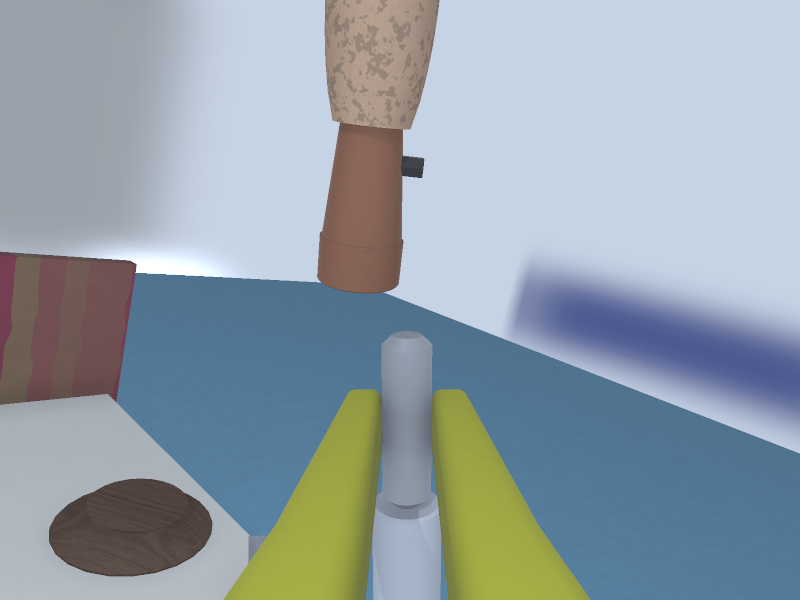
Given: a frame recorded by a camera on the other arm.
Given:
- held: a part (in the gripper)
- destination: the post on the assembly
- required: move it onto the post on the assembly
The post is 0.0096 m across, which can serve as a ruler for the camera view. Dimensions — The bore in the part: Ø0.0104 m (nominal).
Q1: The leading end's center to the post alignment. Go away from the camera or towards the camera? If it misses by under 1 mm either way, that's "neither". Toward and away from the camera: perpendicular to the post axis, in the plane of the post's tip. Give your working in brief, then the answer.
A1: Leading end at (358, 280), post at (406, 334)
Gap along the axis ≈ 10.8 mm
Pushed straight on, it lands at (359, 338)
Its miss has a component of 3.1 px towards the camera
Scale that way ≈ 1.39 px/mm
Offset = 3.1 / 1.39 = 2.2 mm
=> Away
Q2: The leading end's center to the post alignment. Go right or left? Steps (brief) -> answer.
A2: Leading end at (358, 280), post at (406, 334)
Gap along the axis ≈ 10.8 mm
Pushed straight on, it lands at (359, 338)
Its miss has a component of 47.8 px left
Scale that way ≈ 5.38 px/mm
Offset = 47.8 / 5.38 = 8.9 mm
=> Right
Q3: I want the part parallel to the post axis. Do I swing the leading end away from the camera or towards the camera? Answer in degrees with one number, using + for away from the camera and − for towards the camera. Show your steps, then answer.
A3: If it were straight, the part would be seen about 81° from end-on
It's seen about 72° from end-on
Its back end leans 81 - 72 = 9° towards the camera, so its leading end points away from the camera
=> -9
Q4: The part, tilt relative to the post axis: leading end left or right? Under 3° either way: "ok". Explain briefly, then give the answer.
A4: Leading end at (358, 280)
30 mm back along its center line: (373, 106)
If it were straight, that would be at (355, 106)
The difference has a component of 18.7 px right
At about 5.99 px/mm, that's 18.7 / 5.99 = 3.1 mm
Its back end leans asin(3.1 / 30) = 6° that way, so its leading end points left
=> Left
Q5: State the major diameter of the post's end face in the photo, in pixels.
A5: 30 px
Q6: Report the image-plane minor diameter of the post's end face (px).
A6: 8 px
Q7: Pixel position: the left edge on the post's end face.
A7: (392, 335)
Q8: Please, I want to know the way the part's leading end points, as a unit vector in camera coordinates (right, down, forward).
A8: [-0.11, 0.94, 0.32]
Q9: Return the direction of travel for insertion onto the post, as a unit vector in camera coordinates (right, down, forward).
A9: [0.00, 0.98, 0.18]
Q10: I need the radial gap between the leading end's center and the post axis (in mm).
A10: 9.2 mm
